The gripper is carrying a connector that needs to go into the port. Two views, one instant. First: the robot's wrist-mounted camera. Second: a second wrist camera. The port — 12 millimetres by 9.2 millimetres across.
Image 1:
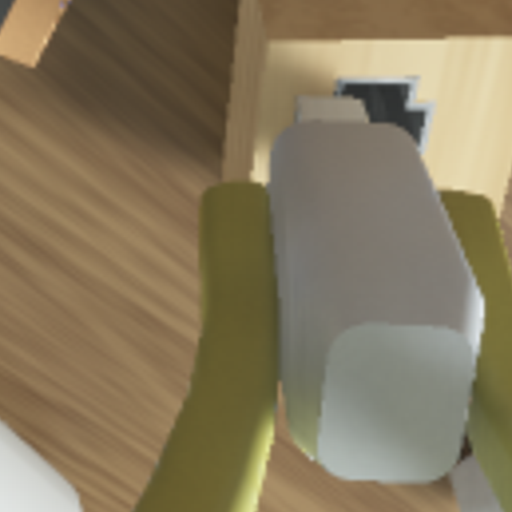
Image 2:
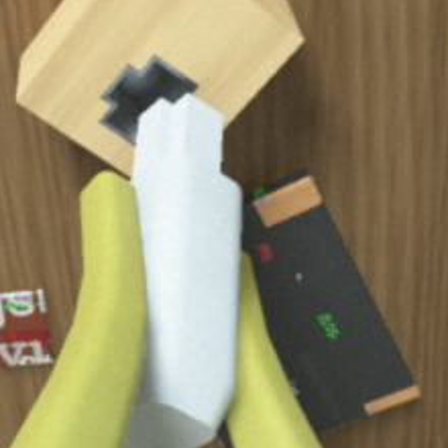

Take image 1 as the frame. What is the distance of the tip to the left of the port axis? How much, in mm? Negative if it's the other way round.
5
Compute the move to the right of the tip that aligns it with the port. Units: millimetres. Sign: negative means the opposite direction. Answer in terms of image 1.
5
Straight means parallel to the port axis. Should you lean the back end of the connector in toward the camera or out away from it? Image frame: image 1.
away
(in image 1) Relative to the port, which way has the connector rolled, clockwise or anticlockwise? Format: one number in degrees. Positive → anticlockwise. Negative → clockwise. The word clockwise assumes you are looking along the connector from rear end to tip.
-1
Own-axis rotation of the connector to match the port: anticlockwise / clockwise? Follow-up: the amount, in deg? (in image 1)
anticlockwise, 1°
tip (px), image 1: (322, 149)
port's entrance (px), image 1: (368, 129)
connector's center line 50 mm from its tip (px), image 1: (388, 382)
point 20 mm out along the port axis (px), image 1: (407, 259)
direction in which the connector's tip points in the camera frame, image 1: [0.03, -0.44, 0.90]
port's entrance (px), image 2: (148, 104)
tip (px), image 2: (179, 124)
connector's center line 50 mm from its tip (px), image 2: (154, 410)
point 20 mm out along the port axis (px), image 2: (155, 167)
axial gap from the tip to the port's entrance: 2 mm
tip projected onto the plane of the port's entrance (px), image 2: (178, 118)
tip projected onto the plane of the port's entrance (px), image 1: (319, 136)
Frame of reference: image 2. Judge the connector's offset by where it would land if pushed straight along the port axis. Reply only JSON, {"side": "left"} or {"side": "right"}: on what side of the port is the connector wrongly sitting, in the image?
{"side": "right"}
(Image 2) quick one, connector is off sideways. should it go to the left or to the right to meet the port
to the left
